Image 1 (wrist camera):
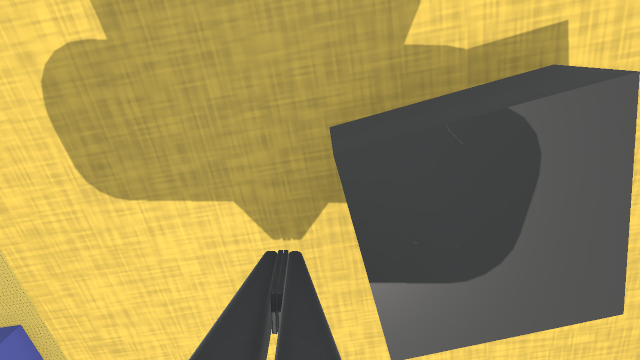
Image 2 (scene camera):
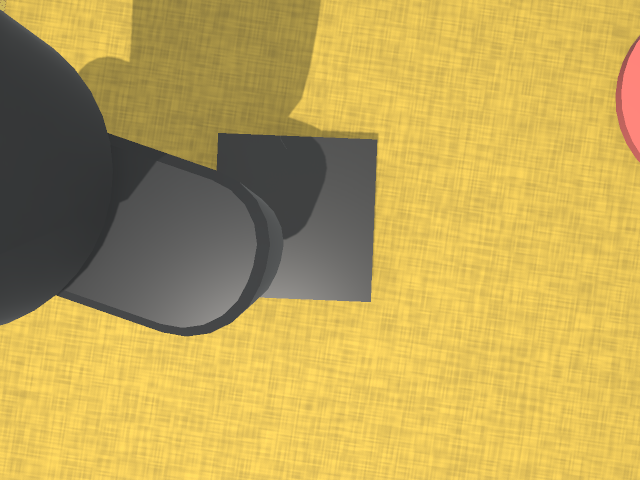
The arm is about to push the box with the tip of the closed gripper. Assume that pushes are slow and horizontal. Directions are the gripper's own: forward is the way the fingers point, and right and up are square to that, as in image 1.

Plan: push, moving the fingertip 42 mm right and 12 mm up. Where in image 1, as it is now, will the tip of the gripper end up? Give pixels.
(418, 237)

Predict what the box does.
It slides along with almost no turn.
